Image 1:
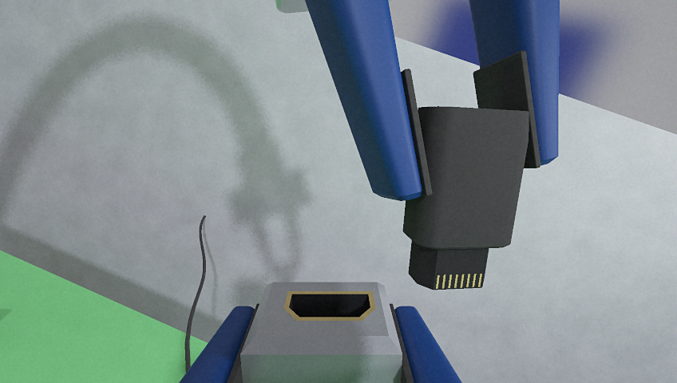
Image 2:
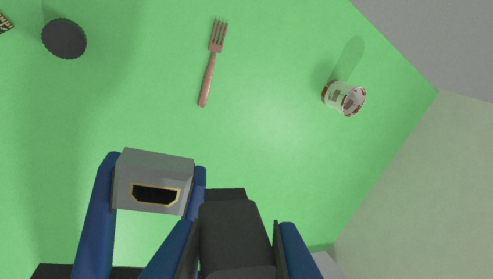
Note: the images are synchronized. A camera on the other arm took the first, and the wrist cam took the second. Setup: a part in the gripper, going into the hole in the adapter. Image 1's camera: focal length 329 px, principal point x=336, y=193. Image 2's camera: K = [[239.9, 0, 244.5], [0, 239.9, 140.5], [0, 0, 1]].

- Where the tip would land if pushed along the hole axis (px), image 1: x=448, y=288
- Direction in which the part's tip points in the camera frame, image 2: [-0.21, -0.43, 0.88]

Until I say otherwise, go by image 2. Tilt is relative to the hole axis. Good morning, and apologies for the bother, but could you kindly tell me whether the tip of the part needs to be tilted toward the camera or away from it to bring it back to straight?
Toward

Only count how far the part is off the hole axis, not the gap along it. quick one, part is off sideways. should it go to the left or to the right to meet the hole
to the left

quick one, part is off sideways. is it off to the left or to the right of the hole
to the right
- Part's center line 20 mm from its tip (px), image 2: x=230, y=227

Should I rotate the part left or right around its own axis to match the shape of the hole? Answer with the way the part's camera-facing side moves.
Right
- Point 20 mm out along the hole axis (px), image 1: x=329, y=226
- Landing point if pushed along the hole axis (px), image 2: x=223, y=192
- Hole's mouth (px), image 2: x=154, y=195
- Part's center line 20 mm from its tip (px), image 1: x=458, y=205
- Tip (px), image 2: x=223, y=195
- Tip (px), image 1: x=448, y=280
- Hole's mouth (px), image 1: x=329, y=305
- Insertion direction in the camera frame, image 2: [-0.14, -0.47, 0.87]

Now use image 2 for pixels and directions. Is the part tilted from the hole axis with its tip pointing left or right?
Left

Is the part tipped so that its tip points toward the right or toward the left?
Its tip points toward the left.

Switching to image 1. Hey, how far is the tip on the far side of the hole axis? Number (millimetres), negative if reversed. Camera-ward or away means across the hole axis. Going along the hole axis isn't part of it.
12.9

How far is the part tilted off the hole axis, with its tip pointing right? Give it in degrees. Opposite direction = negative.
-2
